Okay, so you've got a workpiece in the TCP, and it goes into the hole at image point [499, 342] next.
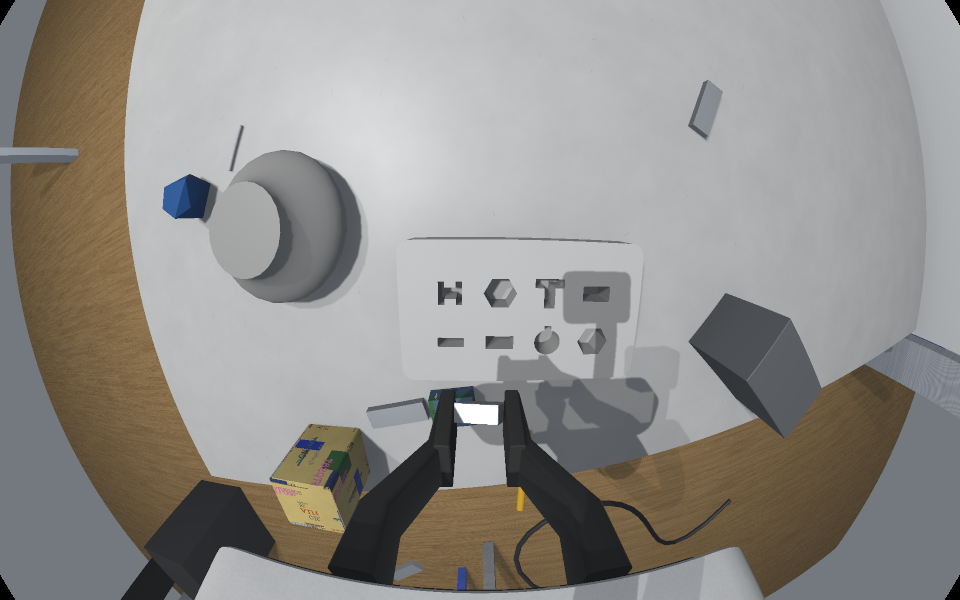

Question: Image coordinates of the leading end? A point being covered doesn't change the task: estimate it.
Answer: (494, 408)
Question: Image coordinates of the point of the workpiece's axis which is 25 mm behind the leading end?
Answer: (487, 410)
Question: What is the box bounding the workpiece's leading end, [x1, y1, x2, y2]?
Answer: [477, 400, 511, 417]
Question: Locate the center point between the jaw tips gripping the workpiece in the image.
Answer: (480, 411)
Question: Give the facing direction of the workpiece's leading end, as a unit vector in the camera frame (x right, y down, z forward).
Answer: [0.18, 0.27, 0.95]
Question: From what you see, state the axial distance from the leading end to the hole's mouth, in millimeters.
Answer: 67.2
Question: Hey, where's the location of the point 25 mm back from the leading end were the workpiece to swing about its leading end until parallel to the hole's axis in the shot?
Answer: (496, 434)
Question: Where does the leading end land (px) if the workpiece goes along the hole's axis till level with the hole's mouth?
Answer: (490, 361)
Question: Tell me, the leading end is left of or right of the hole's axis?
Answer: left
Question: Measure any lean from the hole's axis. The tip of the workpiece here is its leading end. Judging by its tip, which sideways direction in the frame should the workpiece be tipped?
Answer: Left
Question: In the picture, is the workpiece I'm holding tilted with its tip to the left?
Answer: No
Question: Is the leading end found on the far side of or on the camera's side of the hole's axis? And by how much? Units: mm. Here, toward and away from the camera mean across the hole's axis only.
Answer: 13.8 mm to the far side
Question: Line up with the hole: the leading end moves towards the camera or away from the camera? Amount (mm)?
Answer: 13.8 mm towards
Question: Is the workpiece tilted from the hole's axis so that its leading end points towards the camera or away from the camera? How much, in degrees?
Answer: 30 degrees away
